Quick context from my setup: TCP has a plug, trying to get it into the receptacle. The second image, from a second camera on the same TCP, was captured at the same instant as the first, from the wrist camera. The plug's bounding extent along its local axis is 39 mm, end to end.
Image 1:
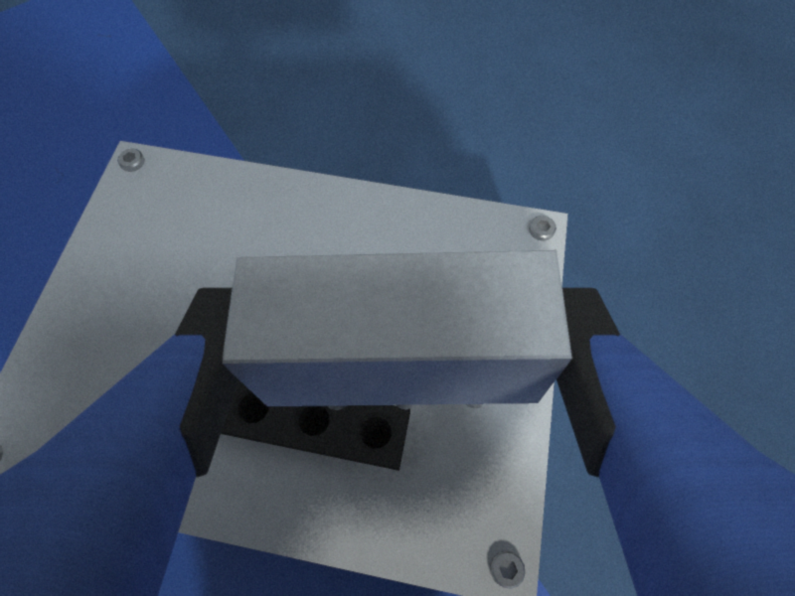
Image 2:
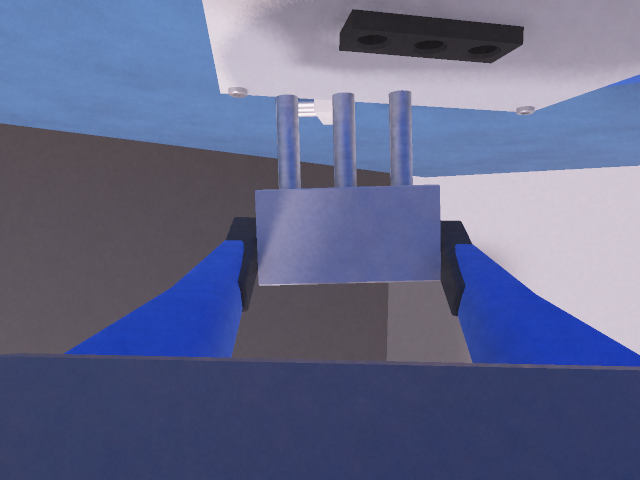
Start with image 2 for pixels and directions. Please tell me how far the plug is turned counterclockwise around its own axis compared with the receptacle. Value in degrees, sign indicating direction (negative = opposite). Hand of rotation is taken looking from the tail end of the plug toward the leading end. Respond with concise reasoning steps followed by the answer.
Across its leading end, its midline runs from (276, 97) to (410, 93)
Matched to the receptacle, that would run from (276, 94) to (406, 96)
So it's rolled about 11° counterclockwise
Answer: 11

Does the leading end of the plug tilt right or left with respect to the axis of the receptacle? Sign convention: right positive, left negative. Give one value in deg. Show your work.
Leading end at (343, 95)
30 mm back along its center line: (346, 236)
If it were straight, that would be at (340, 236)
The difference has a component of 6.1 px right
At about 4.61 px/mm, that's 6.1 / 4.61 = 1.3 mm
Its tail end leans asin(1.3 / 30) = 2° that way, so its leading end points left
Answer: -2

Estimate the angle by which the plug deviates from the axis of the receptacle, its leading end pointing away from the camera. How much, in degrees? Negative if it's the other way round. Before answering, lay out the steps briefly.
Leading end at (343, 95)
30 mm back along its center line: (346, 236)
If it were straight, that would be at (340, 236)
The difference has a component of 0.2 px away from the camera
At about 0.47 px/mm, that's 0.2 / 0.47 = 0.4 mm
Its tail end leans asin(0.4 / 30) = 1° that way, so its leading end points towards the camera
Answer: -1

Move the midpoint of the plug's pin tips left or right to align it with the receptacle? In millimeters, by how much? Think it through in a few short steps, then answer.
Leading end at (343, 95), receptacle at (428, 47)
Gap along the axis ≈ 9.2 mm
Pushed straight in, it lands at (344, 50)
Its miss has a component of 84.6 px left
Scale that way ≈ 4.87 px/mm
Offset = 84.6 / 4.87 = 17.4 mm
Answer: right, 17.4 mm
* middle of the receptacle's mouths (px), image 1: (313, 419)
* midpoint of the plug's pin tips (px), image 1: (405, 396)
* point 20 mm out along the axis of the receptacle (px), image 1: (295, 391)
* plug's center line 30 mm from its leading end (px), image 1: (398, 333)
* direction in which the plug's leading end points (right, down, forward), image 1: [0.05, 0.42, 0.91]
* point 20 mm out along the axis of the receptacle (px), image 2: (425, 146)
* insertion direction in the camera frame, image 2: [0.02, -1.00, -0.06]
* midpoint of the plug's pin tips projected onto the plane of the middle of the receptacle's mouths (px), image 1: (405, 408)
